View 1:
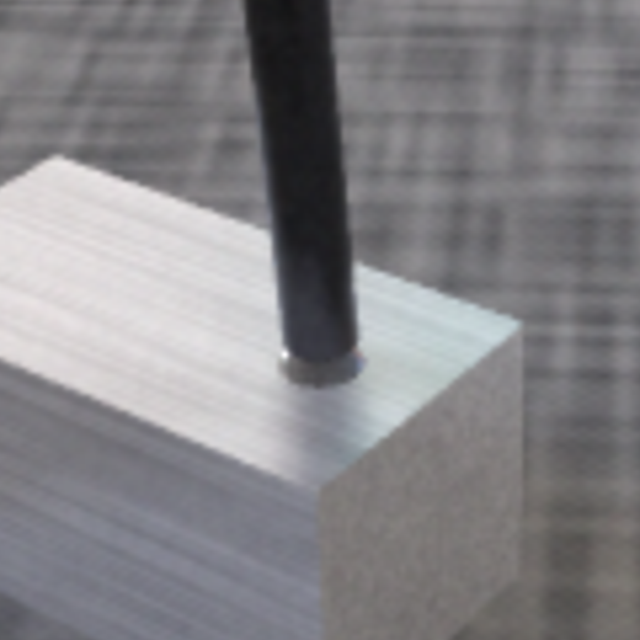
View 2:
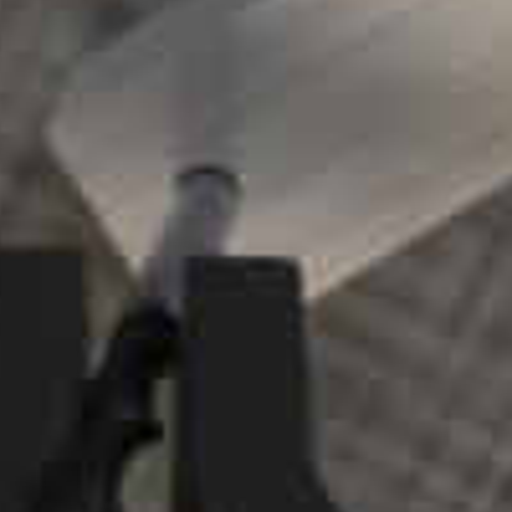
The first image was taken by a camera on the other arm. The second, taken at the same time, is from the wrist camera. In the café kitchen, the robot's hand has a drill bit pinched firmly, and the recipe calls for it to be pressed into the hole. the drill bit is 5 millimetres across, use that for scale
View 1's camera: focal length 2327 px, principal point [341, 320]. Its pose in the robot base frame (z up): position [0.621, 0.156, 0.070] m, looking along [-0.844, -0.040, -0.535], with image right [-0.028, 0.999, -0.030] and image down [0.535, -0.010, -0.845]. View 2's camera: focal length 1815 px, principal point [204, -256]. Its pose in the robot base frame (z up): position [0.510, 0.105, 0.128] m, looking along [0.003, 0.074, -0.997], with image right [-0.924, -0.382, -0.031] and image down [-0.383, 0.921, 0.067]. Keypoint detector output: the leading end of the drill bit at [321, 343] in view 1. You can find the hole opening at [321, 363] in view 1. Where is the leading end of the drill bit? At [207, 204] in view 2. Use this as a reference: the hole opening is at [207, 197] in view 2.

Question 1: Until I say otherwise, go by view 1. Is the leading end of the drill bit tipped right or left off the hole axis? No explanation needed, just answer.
right
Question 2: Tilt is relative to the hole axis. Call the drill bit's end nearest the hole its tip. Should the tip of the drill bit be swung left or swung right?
It should be swung left.
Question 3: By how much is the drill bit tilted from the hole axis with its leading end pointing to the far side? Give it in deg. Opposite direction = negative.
5
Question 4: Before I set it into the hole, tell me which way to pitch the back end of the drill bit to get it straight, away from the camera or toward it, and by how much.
Away from the camera by 5°
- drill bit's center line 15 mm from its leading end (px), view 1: [301, 147]
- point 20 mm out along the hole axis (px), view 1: [309, 83]
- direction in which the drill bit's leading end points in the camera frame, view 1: [0.08, 0.79, 0.61]
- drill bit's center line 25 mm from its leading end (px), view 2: [169, 299]
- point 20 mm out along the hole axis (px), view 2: [198, 290]
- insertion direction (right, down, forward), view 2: [0.03, -0.07, 1.00]
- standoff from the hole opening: 1 mm
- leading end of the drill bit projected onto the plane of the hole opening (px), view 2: [208, 198]
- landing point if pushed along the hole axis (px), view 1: [322, 362]
